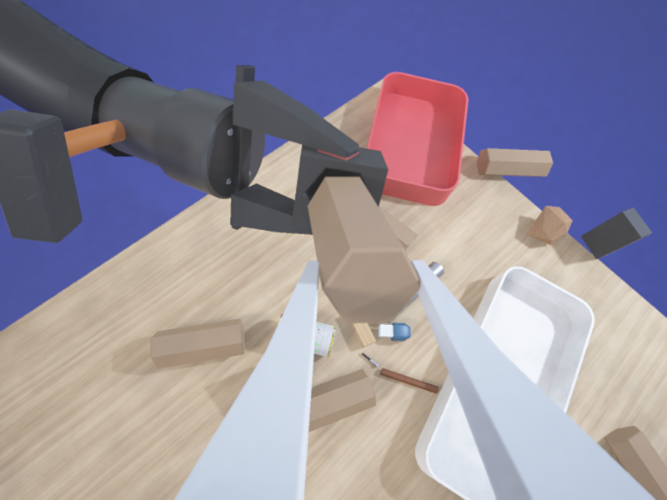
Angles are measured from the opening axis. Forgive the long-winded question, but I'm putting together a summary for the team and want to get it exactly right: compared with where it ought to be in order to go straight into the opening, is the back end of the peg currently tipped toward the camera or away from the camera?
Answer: Toward
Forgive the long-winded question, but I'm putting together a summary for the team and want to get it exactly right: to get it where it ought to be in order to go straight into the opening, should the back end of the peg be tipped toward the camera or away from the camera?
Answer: Away
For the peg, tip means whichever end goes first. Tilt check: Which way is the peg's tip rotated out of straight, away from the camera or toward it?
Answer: The tip is rotated 4° away from the camera.
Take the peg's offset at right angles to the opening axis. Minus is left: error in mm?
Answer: 1.4 mm
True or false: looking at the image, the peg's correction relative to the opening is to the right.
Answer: False
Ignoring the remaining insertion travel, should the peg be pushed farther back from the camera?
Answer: No.
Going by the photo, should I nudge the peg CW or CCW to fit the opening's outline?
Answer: Nudge it 7° CW.
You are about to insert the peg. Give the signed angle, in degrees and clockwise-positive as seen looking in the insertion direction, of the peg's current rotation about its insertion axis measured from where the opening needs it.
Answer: -7°
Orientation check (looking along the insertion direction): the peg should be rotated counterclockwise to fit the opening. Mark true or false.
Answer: False
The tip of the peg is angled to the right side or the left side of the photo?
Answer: It is angled to the left side.
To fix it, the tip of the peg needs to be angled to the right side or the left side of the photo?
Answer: It needs to be angled to the right side.
